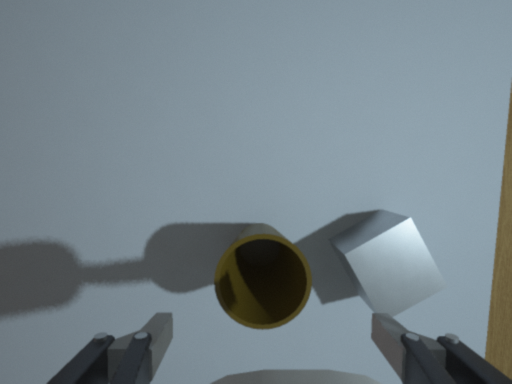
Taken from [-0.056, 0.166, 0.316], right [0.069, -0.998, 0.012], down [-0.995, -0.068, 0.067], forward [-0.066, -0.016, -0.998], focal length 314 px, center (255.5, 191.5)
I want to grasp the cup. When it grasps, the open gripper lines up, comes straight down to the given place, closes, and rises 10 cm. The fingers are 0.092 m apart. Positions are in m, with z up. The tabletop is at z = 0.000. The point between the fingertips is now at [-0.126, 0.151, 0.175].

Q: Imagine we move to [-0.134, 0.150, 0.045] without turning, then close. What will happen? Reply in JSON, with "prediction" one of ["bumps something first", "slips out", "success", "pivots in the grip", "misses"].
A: {"prediction": "success"}

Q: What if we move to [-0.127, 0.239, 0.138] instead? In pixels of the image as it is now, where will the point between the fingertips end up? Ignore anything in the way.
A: [117, 286]

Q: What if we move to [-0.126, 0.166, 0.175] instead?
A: [240, 323]

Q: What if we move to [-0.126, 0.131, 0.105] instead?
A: [295, 277]

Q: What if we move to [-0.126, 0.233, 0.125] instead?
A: [136, 278]

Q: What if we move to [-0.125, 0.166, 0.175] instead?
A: [241, 320]

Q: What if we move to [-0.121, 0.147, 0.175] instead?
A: [283, 314]

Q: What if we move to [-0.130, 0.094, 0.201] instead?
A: [426, 377]

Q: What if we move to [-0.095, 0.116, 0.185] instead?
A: [362, 272]
